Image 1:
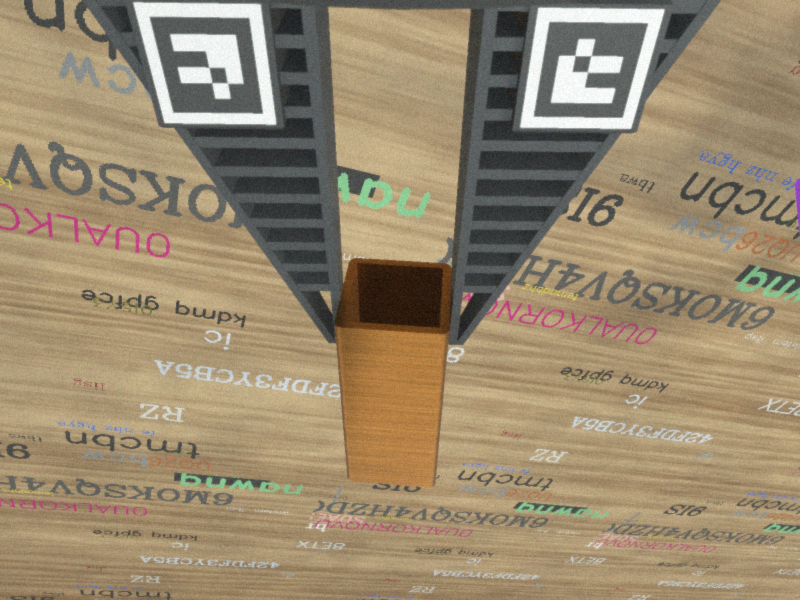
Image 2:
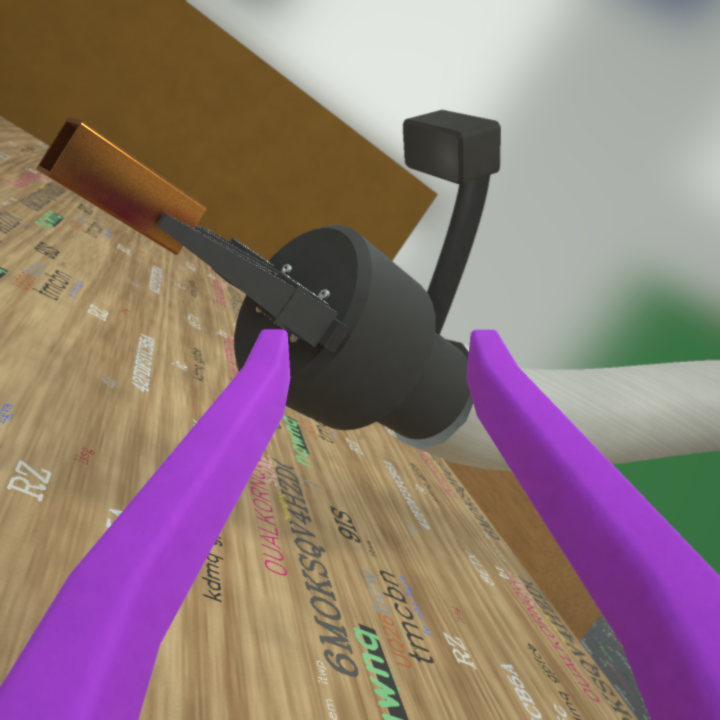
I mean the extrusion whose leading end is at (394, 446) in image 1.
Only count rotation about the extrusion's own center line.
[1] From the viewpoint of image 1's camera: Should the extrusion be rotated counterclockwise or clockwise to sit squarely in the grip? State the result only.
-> Counterclockwise
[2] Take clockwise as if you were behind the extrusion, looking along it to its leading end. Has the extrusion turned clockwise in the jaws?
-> Yes
